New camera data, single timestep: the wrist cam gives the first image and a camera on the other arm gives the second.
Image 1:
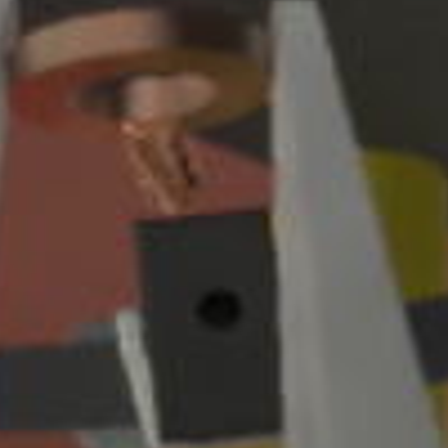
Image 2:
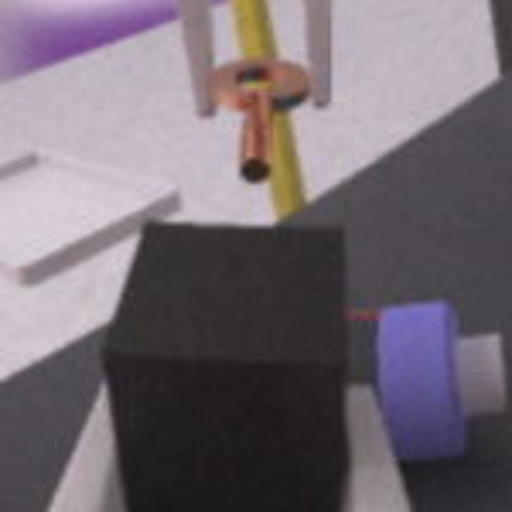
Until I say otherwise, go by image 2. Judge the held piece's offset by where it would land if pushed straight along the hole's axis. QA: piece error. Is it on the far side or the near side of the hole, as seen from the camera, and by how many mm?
Far side, 6 mm
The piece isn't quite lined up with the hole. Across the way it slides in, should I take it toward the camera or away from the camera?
toward
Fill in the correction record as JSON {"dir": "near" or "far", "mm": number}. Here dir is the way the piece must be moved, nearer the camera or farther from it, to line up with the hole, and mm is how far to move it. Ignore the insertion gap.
{"dir": "near", "mm": 6}
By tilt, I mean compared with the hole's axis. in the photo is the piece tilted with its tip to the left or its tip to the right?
right
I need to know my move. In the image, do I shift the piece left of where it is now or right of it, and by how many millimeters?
Right of it, 4 mm
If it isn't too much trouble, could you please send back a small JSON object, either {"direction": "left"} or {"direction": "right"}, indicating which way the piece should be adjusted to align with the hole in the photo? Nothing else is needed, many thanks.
{"direction": "right"}
